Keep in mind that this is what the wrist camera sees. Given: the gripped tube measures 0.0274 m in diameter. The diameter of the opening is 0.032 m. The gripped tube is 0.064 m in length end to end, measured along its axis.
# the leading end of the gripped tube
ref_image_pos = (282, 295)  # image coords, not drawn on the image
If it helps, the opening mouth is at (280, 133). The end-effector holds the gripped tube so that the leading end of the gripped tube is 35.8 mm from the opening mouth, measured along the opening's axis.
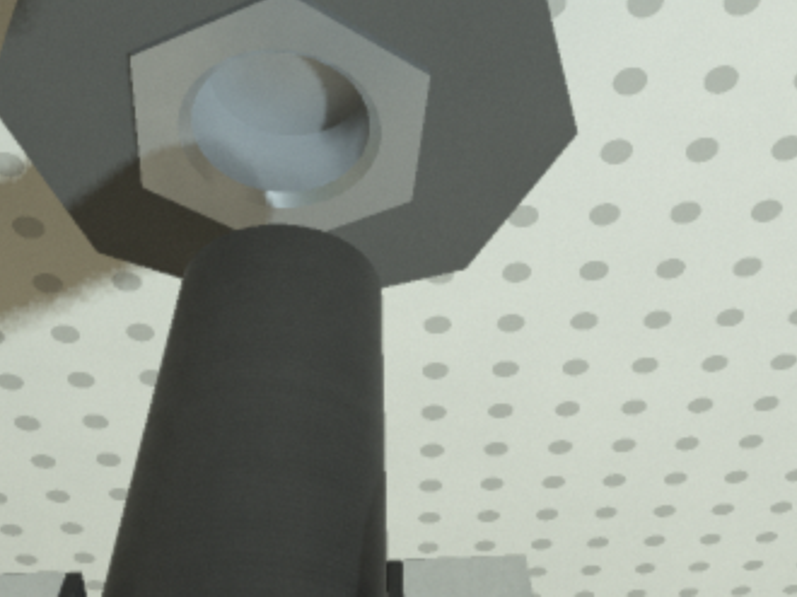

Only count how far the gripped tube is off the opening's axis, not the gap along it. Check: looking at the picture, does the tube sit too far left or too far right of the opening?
Too far right
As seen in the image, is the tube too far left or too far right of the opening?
Too far right
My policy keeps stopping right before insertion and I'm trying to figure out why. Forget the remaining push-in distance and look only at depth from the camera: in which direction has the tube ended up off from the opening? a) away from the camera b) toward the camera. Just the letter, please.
b
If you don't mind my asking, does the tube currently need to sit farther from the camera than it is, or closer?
farther
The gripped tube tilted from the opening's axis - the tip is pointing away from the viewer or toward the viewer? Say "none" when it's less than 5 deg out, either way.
none
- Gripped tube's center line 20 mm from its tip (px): (266, 439)
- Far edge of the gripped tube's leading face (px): (273, 357)
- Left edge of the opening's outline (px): (189, 123)
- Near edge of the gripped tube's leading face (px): (292, 224)
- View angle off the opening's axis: 40 deg
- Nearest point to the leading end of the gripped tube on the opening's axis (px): (255, 301)
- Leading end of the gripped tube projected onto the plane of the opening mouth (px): (301, 129)
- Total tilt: 0 deg
